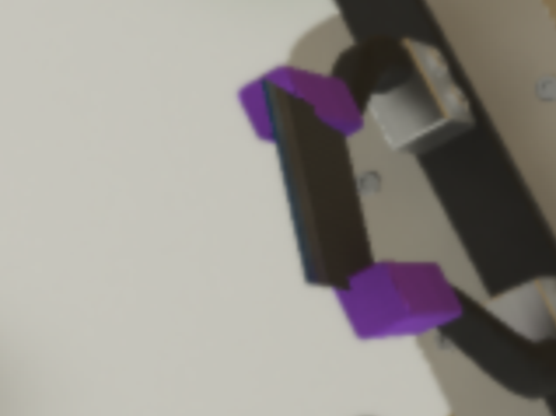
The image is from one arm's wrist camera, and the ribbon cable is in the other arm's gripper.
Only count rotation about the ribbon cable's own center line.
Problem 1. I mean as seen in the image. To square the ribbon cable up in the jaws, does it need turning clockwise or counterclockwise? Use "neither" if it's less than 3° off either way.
counterclockwise
